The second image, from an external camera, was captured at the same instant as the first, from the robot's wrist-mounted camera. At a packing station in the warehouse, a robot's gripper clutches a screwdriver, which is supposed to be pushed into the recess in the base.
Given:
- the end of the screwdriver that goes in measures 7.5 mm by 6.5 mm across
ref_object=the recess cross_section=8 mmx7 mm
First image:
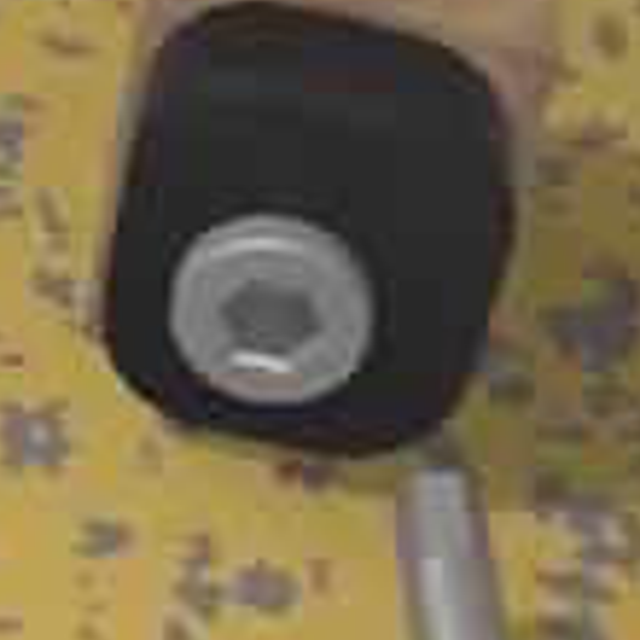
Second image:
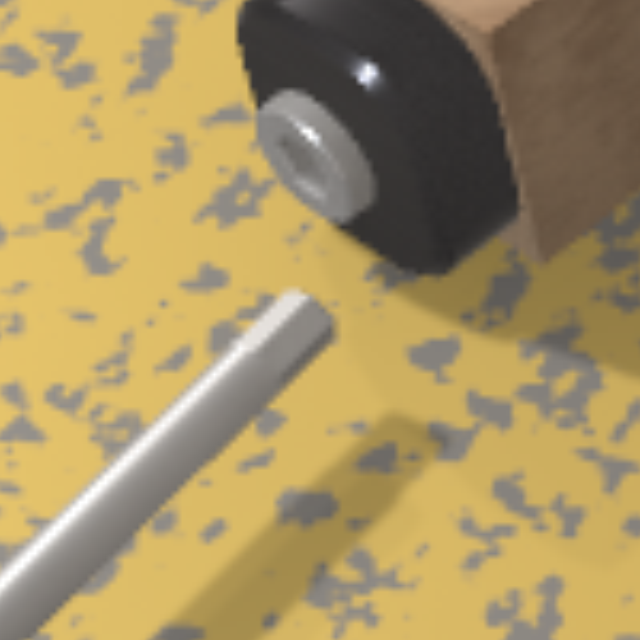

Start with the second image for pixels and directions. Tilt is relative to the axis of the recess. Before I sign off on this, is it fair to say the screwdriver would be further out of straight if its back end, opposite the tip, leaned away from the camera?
No
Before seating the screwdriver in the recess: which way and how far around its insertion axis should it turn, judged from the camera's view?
clockwise 16°
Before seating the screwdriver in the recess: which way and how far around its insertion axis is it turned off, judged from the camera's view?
counterclockwise 16°
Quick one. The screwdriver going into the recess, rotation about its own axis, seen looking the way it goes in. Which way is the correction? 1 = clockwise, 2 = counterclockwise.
1
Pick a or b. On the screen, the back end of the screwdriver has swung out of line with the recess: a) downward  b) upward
a
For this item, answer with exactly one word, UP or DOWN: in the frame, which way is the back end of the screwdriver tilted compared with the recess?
DOWN
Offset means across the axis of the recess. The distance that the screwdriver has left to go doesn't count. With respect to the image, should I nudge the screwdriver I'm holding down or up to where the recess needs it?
up
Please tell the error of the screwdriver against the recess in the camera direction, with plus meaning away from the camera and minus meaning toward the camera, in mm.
-6.9 mm
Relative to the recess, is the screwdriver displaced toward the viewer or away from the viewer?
Toward the viewer
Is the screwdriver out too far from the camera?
No
